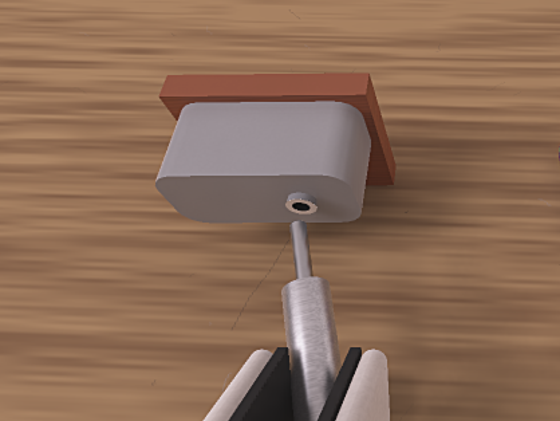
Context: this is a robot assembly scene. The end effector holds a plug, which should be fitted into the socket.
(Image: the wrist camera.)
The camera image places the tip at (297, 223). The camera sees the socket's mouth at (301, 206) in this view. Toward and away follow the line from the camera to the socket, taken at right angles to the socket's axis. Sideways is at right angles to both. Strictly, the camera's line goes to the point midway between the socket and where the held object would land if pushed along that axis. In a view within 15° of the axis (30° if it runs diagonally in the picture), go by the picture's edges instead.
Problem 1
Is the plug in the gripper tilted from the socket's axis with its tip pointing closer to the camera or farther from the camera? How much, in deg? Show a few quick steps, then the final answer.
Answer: If it were straight, the plug would be seen about 64° from end-on
It's seen about 58° from end-on
Its tail end leans 64 - 58 = 6° closer to the camera, so its tip points farther from the camera
Final answer: 6 degrees farther
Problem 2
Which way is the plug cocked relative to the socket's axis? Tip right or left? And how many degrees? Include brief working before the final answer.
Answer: Tip at (297, 223)
30 mm back along its center line: (311, 336)
If it were straight, that would be at (272, 342)
The difference has a component of 36.9 px right
At about 4.67 px/mm, that's 36.9 / 4.67 = 7.9 mm
Its tail end leans asin(7.9 / 30) = 15° that way, so its tip points left
Final answer: 15 degrees left
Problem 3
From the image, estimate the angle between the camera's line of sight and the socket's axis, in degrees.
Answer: 62
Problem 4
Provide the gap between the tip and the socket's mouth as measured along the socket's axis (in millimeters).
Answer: 4.8
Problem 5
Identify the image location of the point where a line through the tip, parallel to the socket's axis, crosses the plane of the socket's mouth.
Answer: (301, 206)
